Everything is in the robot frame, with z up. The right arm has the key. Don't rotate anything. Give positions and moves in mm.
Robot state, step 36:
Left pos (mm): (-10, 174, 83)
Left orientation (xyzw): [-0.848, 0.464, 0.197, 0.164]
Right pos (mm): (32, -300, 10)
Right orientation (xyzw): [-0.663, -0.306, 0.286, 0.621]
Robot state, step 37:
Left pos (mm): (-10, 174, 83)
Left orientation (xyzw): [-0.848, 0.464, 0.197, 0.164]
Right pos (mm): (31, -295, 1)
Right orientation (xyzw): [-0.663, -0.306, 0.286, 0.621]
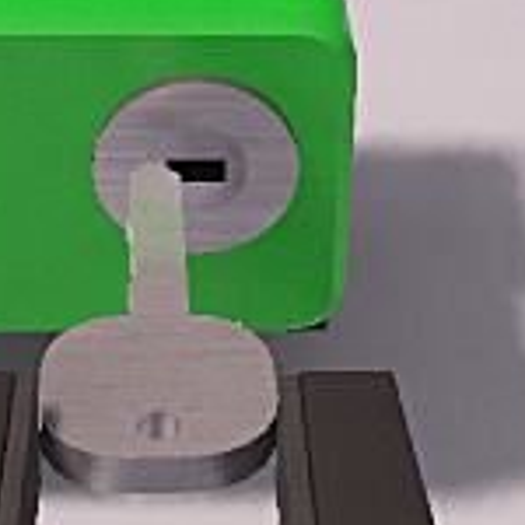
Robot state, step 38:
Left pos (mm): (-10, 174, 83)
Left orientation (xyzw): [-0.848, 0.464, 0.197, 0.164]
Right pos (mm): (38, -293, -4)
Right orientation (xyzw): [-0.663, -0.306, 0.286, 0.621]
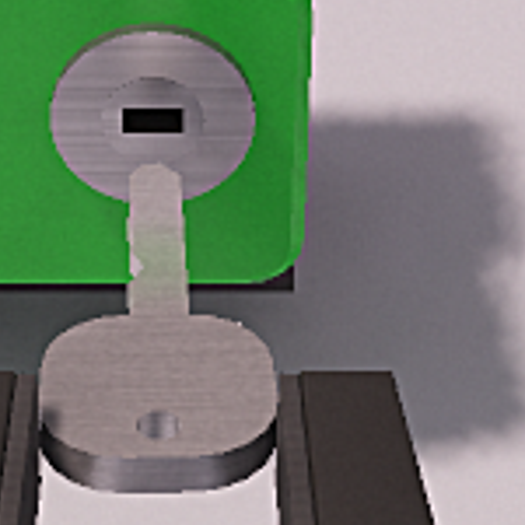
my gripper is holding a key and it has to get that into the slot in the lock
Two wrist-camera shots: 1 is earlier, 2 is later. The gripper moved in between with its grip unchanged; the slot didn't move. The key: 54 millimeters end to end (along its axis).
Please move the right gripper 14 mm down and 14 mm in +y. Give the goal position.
(38, -279, -18)
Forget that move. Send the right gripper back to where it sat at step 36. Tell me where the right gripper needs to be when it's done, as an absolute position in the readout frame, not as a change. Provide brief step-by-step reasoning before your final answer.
Now at (38, -293, -4)
Move by (-6, -7, 14)
x: 38 - 6 = 32
y: -293 - 7 = -300
z: -4 + 14 = 10
Answer: (32, -300, 10)
